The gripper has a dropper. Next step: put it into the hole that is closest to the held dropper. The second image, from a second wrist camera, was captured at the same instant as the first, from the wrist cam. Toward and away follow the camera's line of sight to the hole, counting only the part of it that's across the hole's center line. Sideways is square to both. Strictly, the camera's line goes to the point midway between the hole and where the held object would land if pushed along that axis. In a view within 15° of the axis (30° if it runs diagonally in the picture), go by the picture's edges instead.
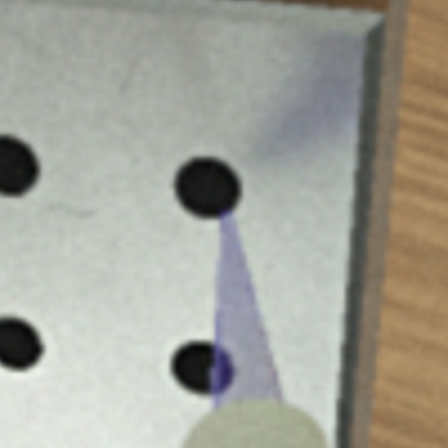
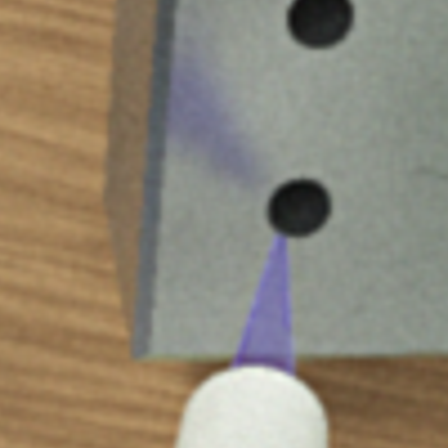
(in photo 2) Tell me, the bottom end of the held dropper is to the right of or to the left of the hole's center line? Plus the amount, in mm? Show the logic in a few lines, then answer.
Tip at [280, 240], hole at [299, 208]
Gap along the axis ≈ 6.6 mm
Pushed straight in, it lands at [269, 211]
Its miss has a component of 29.3 px to the left
Scale that way ≈ 9.84 px/mm
Offset = 29.3 / 9.84 = 3.0 mm
=> 3.0 mm left
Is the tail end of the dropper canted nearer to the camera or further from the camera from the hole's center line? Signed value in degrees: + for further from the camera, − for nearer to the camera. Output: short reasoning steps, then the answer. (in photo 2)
Tip at [280, 240]
30 mm back along its center line: [260, 385]
If it were straight, that would be at [347, 404]
The difference has a component of 45.0 px nearer to the camera
At about 10.29 px/mm, that's 45.0 / 10.29 = 4.4 mm
Its tail end leans asin(4.4 / 30) = 8° that way, so its tip points further from the camera
=> -8
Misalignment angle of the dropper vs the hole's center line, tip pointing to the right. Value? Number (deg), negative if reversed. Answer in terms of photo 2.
11
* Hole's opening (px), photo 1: [207, 188]
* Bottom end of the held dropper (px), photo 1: [226, 216]
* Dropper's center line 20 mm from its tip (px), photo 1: [239, 331]
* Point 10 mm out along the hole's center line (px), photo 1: [186, 231]
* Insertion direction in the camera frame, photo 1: [0.11, -0.41, 0.91]
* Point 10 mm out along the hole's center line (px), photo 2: [319, 252]
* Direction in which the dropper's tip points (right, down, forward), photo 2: [0.12, -0.28, 0.95]
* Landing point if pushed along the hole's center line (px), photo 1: [239, 188]
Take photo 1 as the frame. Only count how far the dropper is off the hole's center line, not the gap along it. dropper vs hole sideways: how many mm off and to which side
2.8 mm, right
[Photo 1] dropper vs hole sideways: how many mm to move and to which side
2.8 mm, left
